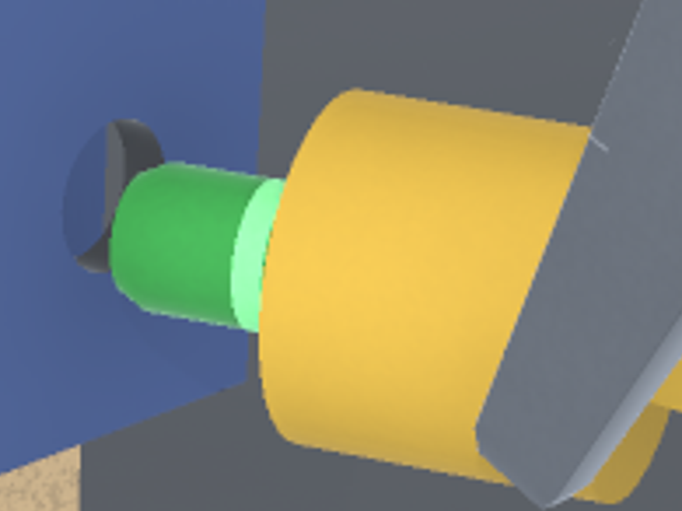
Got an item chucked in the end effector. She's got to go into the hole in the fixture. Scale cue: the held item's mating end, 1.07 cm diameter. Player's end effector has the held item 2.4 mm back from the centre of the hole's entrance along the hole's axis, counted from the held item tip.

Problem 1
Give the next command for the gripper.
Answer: Swing the item's rear end 5° toward the bottom of the picture and 14° toward the viewer, pivoting on its tip. Move the item 2.0 mm toward the top of the picture and 0.6 mm toward the viewer. Then push it straight in.
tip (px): x=137, y=232
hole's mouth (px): x=114, y=195
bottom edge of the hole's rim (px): x=92, y=272
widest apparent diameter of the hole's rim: 159 px
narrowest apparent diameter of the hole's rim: 97 px
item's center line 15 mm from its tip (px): x=334, y=267
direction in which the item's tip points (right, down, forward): [-0.95, -0.16, 0.28]
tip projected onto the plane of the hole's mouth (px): x=111, y=225
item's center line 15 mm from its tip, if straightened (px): x=306, y=280
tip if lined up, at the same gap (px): x=140, y=203
